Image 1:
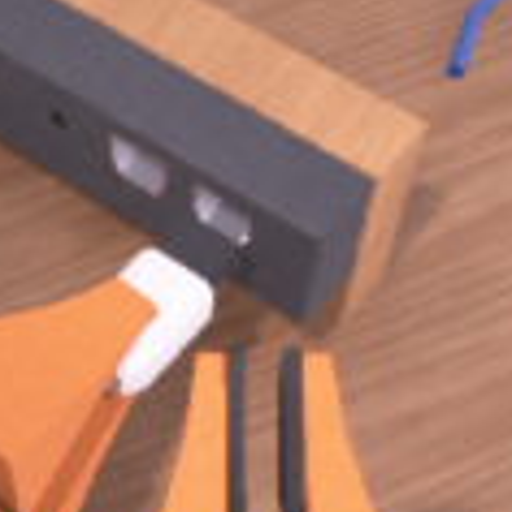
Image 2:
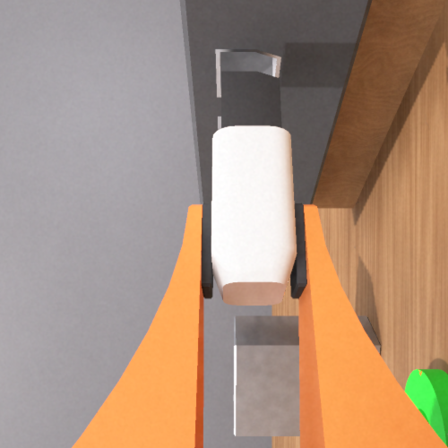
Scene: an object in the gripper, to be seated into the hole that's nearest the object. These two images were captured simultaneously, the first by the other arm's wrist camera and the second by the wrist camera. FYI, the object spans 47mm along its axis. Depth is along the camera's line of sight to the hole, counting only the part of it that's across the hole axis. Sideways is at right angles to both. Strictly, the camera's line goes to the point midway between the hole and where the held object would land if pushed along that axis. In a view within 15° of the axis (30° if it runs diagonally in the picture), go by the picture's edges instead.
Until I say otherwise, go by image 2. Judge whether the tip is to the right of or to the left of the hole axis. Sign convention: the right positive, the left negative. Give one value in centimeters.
0.04
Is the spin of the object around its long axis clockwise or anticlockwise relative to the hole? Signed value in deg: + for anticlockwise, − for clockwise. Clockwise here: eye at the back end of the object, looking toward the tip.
0
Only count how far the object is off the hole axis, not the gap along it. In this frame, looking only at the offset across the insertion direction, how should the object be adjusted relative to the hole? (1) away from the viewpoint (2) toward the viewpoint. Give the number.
1
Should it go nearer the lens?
No
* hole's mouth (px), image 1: (222, 218)
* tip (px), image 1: (214, 244)
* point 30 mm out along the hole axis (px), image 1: (148, 294)
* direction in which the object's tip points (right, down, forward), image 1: [0.59, -0.66, 0.46]
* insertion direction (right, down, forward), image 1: [0.59, -0.66, 0.46]
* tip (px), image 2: (249, 92)
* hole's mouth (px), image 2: (247, 74)
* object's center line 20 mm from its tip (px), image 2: (251, 171)
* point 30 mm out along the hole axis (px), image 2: (249, 188)
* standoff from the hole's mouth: 0.76 cm
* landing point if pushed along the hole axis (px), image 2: (249, 65)
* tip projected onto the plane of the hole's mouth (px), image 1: (232, 225)
